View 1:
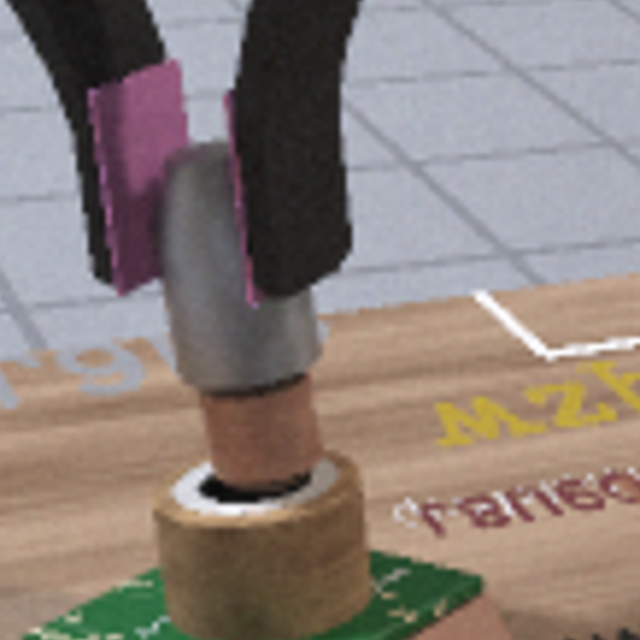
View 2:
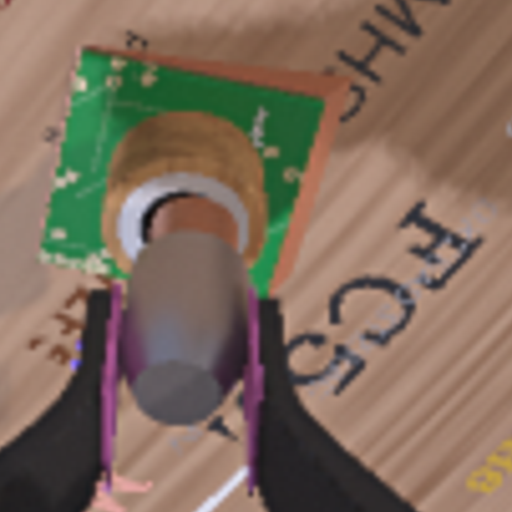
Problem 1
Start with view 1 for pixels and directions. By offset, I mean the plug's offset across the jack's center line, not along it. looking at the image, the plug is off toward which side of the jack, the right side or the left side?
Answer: the right side
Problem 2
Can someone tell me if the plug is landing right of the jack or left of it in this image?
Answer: It's landing right of it.
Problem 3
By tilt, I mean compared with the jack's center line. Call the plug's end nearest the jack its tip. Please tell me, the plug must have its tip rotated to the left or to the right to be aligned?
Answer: To the left.
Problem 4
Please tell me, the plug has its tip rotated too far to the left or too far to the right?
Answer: Too far to the right.
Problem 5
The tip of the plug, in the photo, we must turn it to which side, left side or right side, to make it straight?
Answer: left
